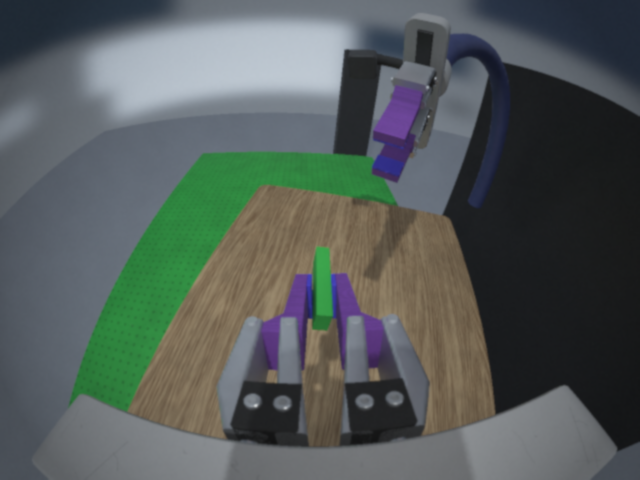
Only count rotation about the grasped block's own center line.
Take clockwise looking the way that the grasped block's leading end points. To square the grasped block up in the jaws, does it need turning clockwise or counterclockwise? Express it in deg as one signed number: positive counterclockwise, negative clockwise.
10
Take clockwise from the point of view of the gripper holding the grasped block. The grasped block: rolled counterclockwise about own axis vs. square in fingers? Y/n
No
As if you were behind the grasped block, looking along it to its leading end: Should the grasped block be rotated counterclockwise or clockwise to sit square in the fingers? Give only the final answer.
Counterclockwise
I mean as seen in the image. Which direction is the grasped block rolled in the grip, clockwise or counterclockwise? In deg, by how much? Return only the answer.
Clockwise, 10 degrees
